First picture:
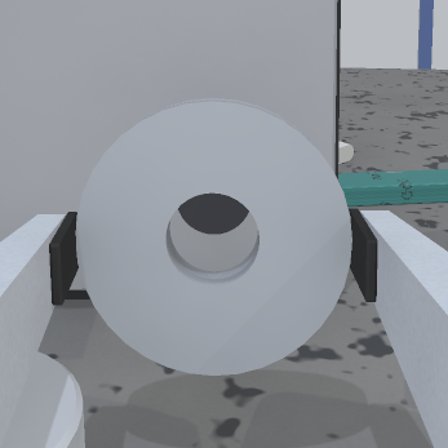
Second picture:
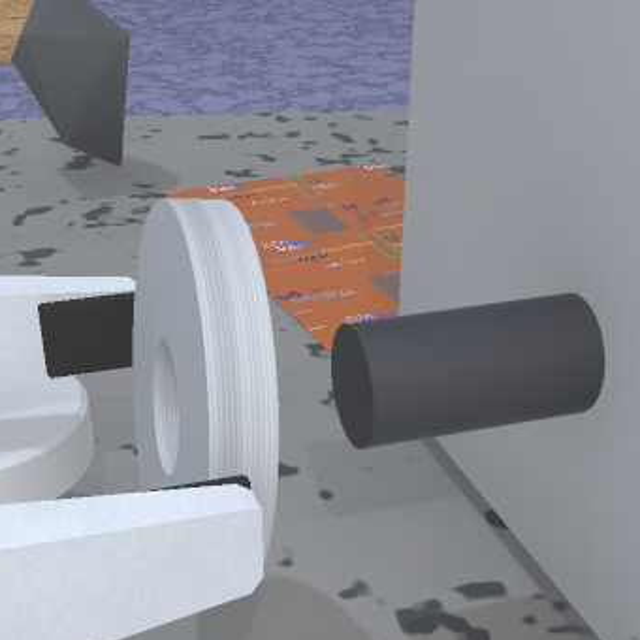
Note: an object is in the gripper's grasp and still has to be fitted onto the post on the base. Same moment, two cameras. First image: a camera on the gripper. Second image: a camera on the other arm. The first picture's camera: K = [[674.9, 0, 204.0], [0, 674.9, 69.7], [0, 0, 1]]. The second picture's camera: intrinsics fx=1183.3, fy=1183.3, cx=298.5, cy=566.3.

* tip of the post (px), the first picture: (214, 198)
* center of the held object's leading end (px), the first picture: (213, 227)
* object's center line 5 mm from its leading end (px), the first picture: (213, 235)
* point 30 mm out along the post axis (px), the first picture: (215, 254)
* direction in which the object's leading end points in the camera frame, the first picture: [0.04, -0.04, 1.00]
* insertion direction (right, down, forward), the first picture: [0.01, -0.15, 0.99]
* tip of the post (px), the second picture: (351, 387)
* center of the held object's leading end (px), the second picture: (226, 405)
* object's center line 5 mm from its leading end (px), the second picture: (188, 406)
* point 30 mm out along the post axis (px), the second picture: (132, 420)
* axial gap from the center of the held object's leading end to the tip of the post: 17.5 mm
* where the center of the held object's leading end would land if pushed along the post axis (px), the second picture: (351, 386)
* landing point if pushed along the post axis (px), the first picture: (213, 198)

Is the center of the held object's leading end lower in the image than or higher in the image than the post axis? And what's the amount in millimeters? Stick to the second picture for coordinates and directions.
higher, 0.1 mm

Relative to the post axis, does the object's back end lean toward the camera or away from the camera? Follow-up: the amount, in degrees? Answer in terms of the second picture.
toward, 1 degree

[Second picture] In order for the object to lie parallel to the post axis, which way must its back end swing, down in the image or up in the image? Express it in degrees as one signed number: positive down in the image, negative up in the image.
7
